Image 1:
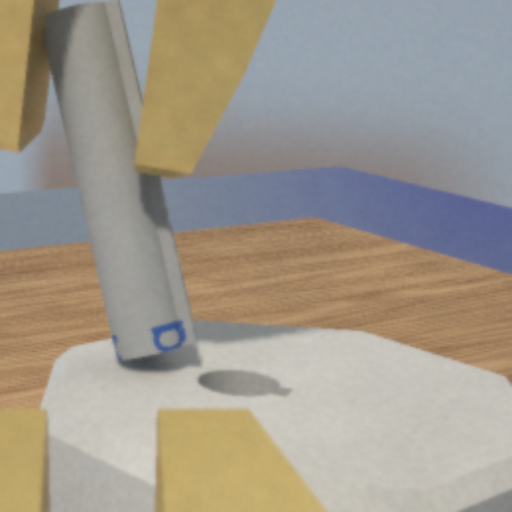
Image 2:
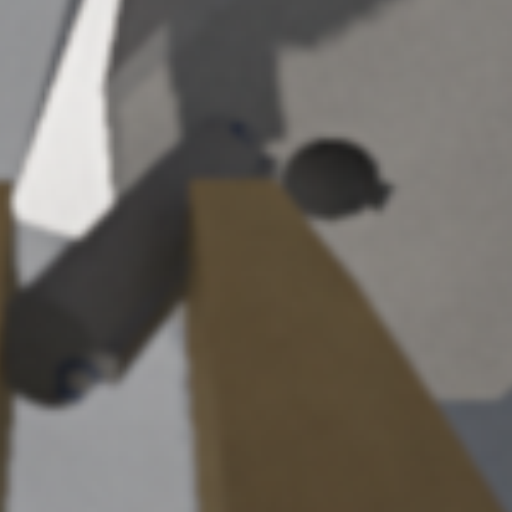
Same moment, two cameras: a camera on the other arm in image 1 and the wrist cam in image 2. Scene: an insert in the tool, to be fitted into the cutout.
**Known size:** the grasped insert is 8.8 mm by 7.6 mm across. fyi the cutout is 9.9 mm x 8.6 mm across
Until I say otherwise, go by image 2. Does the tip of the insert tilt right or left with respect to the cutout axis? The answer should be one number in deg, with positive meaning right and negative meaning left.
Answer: 16.2
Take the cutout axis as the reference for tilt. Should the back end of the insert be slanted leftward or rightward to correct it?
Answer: It should be slanted rightward.
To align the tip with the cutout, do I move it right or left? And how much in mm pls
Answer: right, 9.2 mm
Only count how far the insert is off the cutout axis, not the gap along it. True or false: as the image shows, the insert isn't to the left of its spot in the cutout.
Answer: False
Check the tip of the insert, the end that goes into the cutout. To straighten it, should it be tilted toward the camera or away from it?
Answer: Toward the camera
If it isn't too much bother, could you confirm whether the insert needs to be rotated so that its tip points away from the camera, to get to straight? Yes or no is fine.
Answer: No
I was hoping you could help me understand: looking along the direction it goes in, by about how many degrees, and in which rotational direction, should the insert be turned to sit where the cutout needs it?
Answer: 18.0° clockwise
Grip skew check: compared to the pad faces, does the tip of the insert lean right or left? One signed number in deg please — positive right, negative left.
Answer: 22.6
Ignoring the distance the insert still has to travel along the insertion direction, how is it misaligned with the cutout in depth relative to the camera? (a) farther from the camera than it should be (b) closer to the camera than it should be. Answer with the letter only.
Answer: b
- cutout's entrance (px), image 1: (239, 381)
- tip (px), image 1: (151, 351)
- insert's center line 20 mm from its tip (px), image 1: (109, 169)
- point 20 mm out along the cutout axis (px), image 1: (253, 193)
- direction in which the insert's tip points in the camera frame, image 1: [0.22, 0.97, 0.01]
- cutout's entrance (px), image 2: (330, 180)
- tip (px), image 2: (223, 156)
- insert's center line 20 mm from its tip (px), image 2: (141, 245)
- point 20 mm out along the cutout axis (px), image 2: (348, 326)
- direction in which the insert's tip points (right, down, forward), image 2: [0.38, -0.25, 0.89]
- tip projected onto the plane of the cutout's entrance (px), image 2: (223, 147)
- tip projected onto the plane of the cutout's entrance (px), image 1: (150, 365)
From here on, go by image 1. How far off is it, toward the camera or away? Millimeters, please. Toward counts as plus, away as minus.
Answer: -3.4 mm
